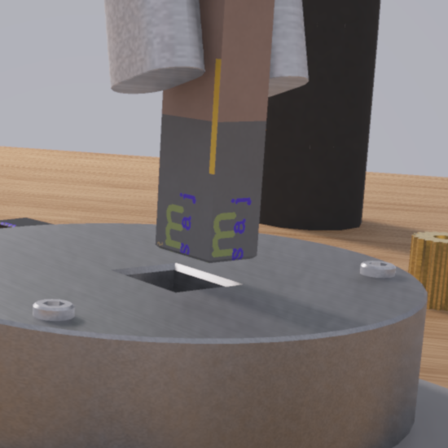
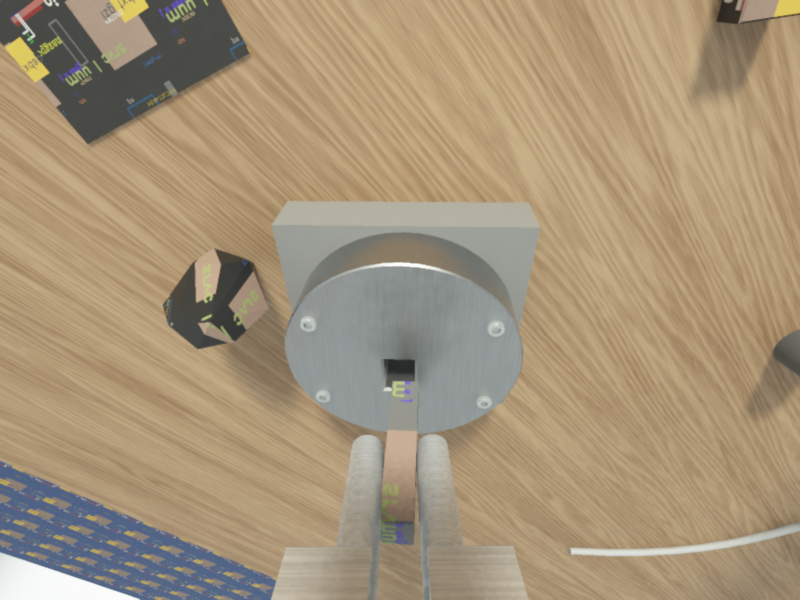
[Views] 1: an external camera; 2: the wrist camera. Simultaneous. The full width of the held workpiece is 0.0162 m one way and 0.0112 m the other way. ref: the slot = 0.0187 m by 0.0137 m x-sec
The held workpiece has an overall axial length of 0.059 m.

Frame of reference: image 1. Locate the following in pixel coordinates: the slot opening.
(175, 277)
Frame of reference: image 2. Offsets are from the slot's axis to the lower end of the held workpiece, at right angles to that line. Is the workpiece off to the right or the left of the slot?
It's off to the right.
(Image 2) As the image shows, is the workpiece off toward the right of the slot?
Yes
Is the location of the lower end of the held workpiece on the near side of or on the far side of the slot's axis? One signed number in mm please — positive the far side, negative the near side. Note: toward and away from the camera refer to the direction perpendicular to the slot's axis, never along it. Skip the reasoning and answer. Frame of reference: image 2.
4.6
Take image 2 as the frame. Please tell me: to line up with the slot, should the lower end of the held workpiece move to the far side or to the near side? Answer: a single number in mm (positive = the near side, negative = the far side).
4.6
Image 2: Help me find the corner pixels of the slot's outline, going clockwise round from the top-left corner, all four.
(383, 360), (415, 361), (415, 390), (385, 389)
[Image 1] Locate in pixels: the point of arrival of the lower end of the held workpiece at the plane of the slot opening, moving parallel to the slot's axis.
(203, 280)
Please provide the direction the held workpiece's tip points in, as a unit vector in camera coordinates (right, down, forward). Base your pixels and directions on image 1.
[-0.03, 0.97, 0.25]
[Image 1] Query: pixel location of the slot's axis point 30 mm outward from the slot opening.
(184, 117)
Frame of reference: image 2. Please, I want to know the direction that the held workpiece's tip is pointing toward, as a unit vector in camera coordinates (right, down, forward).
[0.06, -0.60, 0.79]
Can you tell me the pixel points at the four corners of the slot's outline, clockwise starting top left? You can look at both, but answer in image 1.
(117, 270), (174, 264), (235, 283), (176, 290)
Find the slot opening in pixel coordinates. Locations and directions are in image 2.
(399, 375)
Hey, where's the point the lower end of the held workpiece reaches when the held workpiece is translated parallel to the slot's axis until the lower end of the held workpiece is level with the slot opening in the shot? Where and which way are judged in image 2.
(406, 383)
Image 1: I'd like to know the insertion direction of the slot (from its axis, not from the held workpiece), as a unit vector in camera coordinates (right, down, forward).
[-0.03, 0.97, 0.25]
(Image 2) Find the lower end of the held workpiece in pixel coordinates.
(405, 392)
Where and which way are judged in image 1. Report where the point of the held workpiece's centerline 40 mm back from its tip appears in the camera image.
(218, 33)
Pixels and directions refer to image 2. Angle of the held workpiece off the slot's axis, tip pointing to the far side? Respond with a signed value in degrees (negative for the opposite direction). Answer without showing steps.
0
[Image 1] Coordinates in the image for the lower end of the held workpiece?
(205, 253)
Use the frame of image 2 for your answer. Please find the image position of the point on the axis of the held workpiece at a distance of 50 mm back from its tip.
(398, 506)
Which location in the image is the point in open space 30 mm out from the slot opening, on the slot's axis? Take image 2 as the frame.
(394, 434)
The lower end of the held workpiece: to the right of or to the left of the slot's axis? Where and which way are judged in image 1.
right
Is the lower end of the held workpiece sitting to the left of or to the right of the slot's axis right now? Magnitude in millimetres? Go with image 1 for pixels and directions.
right, 5.3 mm
